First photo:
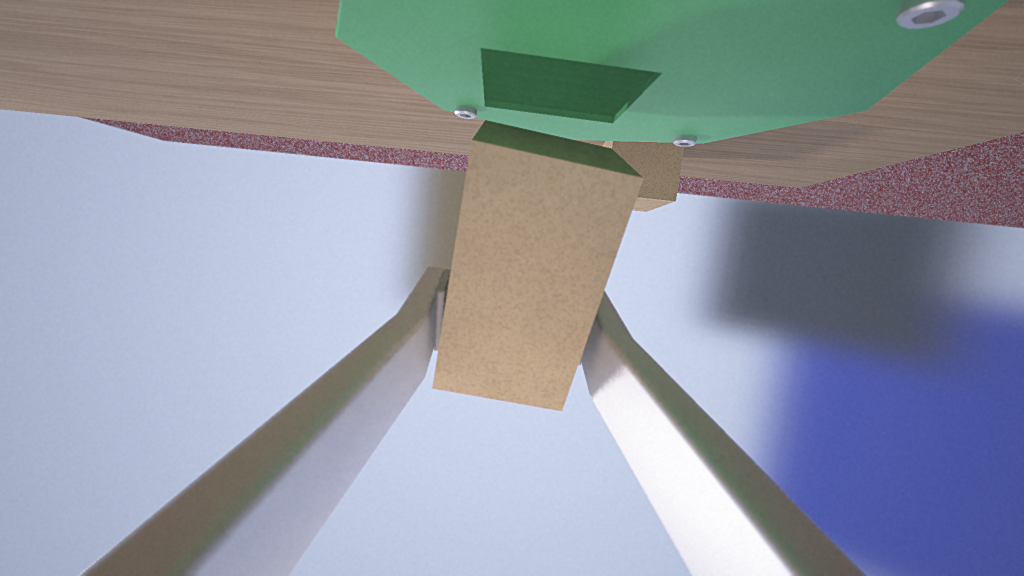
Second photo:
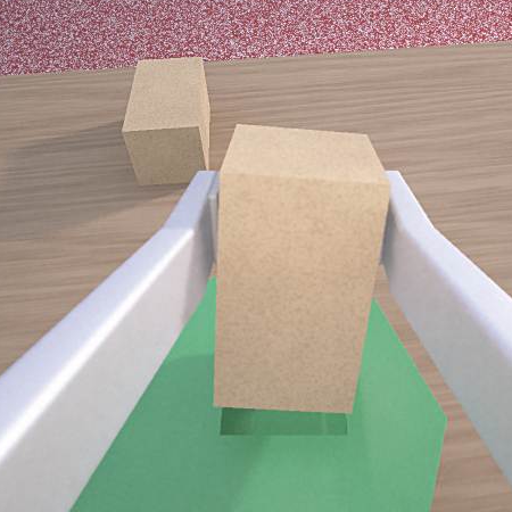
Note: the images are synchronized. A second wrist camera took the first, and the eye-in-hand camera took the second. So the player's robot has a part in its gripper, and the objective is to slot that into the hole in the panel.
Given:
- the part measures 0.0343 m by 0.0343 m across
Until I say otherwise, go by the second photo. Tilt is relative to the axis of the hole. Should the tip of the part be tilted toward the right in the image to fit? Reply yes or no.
yes
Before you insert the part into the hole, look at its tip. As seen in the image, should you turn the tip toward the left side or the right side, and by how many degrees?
The right side, 6 degrees
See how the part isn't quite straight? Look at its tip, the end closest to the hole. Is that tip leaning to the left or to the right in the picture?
Left
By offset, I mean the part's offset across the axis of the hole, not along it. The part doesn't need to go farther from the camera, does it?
Yes, it does.
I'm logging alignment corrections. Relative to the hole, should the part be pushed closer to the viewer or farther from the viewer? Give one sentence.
It should be pushed farther from the viewer.
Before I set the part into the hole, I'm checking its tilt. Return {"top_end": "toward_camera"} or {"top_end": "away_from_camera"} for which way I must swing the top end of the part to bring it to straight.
{"top_end": "toward_camera"}
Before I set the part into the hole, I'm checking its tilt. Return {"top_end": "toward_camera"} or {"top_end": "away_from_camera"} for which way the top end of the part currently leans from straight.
{"top_end": "away_from_camera"}
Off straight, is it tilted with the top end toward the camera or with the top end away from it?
Top away
